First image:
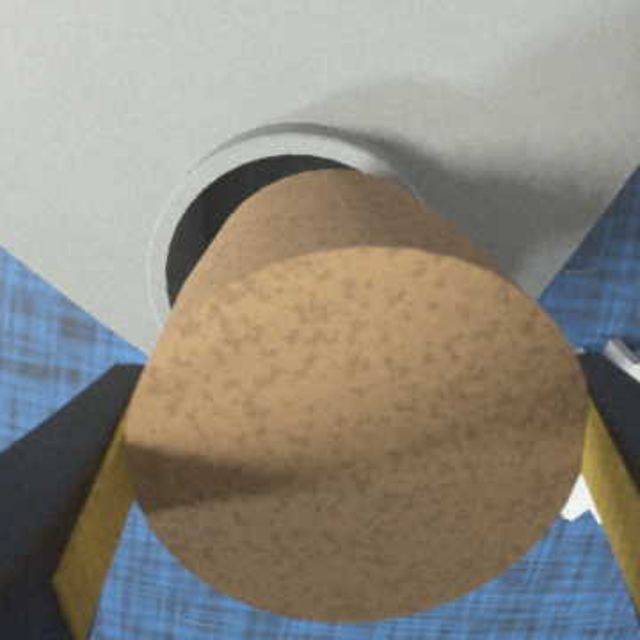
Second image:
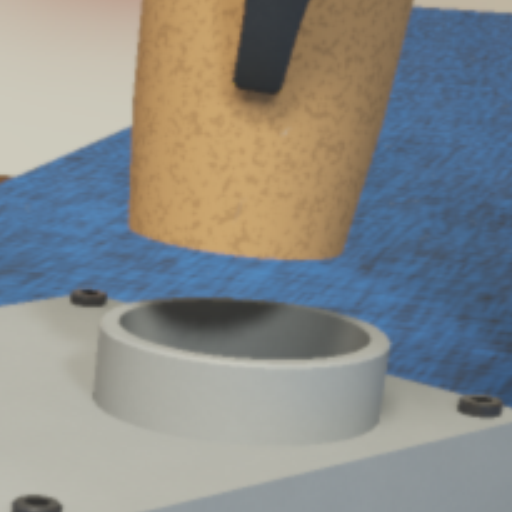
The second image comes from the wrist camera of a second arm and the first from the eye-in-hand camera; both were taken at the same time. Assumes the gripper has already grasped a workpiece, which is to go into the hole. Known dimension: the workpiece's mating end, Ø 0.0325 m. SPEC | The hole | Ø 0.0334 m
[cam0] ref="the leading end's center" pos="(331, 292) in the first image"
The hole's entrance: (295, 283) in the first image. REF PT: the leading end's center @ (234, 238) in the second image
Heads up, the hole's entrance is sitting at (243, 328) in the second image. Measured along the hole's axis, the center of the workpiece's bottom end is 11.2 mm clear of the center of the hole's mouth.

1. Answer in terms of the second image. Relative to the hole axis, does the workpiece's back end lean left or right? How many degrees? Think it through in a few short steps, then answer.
Leading end at (234, 238)
10 mm back along its center line: (247, 163)
If it were straight, that would be at (243, 163)
The difference has a component of 4.2 px right
At about 7.68 px/mm, that's 4.2 / 7.68 = 0.5 mm
Its back end leans asin(0.5 / 10) = 3° that way, so its leading end points left
Final answer: 3 degrees right
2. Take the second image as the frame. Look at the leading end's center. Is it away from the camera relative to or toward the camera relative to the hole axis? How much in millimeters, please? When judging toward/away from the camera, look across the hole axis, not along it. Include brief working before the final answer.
The second image: leading end at (234, 238), hole at (243, 328)
The first image: leading end at (331, 292), hole at (295, 283)
Let g be the gap along the axis, d the offset away from the second image's camera, and s the offset to the right in the second image
s ≈ -2.5 mm
In the second image it looks 11.9 mm out along the axis: 0.97 g + 0.23 d = 11.9
In the first image it looks 4.0 mm across the axis (right is positive): 0.99 d + 0.12 s = 4.0
Solving: g = 11.2 mm, d = 4.3 mm
Final answer: 4.3 mm away
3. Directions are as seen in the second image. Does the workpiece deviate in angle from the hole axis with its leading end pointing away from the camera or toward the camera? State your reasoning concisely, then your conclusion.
If it were straight, the workpiece would be seen about 79° from end-on
It's seen about 81° from end-on
Its back end leans 81 - 79 = 2° away from the camera, so its leading end points toward the camera
Final answer: toward
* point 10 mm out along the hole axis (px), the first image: (294, 311)
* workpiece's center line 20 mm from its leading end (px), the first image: (347, 378)
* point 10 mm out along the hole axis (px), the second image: (252, 254)
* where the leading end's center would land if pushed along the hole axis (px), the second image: (225, 319)
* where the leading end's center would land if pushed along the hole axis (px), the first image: (329, 262)
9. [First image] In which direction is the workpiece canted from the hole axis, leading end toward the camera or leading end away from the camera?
toward
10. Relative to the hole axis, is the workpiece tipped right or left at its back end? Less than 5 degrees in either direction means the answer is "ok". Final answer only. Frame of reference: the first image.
ok
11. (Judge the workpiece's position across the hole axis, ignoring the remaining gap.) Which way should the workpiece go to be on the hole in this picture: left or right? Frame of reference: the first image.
left
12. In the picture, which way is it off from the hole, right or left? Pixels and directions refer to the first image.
right
